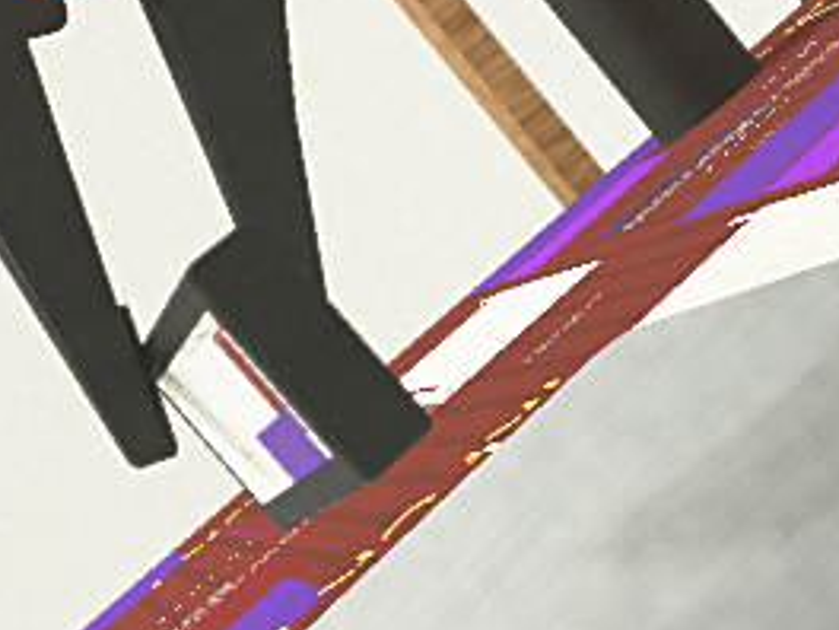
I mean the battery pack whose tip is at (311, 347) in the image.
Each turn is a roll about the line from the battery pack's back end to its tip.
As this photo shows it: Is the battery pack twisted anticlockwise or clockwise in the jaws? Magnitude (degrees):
anticlockwise, 22.1°
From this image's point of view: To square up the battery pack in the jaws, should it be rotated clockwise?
yes
